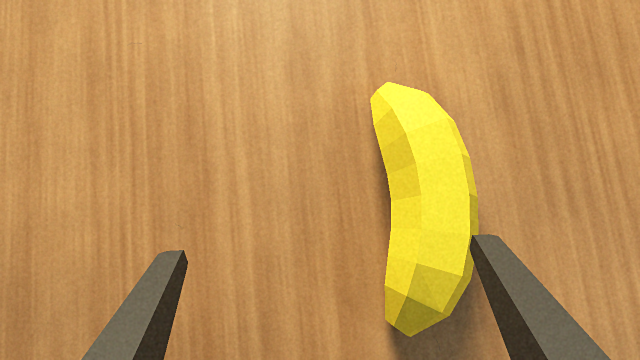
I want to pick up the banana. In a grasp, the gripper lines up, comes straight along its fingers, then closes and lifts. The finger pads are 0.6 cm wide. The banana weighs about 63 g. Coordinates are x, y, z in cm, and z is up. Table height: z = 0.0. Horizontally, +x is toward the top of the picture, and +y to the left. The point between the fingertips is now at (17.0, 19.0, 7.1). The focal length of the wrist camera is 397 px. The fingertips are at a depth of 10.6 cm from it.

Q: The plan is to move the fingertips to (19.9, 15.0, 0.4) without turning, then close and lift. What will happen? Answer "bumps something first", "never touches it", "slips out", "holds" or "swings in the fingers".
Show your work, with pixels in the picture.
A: Open fingertips: (331, 184) and (502, 175)
Their height above the table: 0.4 cm
Way in: clear.
The fingers overlap it by 4.0 cm from their tips.
Width at the pads: 3.5 cm
Once gripped, the pads press on it head-on.
Weight: about 63 g
Center of mass: (424, 199)
The pads can hold that.
Answer: holds
